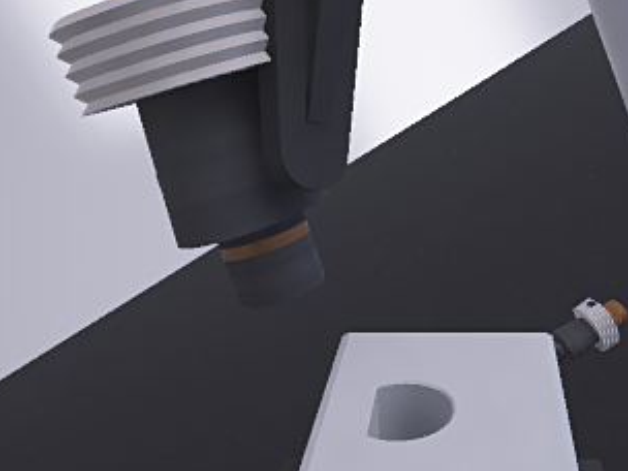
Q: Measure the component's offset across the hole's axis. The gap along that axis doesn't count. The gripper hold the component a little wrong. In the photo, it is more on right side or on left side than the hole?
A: Left side
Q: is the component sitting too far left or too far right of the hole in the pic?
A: too far left
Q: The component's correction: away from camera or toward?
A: Toward the camera.
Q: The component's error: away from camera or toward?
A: Away from the camera.
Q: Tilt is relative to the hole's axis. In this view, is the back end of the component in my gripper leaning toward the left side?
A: Yes
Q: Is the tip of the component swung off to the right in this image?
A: Yes.
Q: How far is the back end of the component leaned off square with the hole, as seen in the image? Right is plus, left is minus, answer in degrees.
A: -14°
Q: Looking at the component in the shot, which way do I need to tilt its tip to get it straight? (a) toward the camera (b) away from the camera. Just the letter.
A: b
